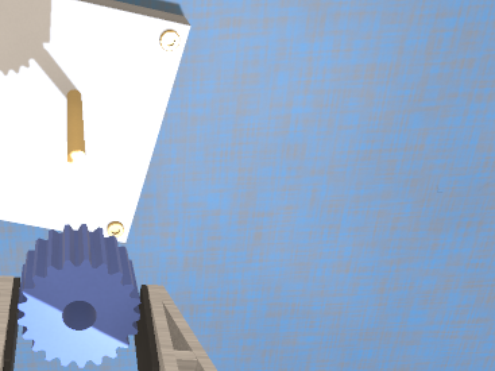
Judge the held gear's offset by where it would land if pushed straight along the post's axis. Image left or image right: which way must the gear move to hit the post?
Image right

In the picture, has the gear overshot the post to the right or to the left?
It has overshot to the left.

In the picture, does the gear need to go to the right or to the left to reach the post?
It needs to go to the right.

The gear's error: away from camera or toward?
Away from the camera.

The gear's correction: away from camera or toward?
Toward the camera.

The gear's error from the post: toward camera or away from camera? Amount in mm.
Away from camera, 6.5 mm.

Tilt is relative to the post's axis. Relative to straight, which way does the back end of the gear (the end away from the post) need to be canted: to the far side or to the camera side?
Far side

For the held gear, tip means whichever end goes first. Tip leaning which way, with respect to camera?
Away from the camera.
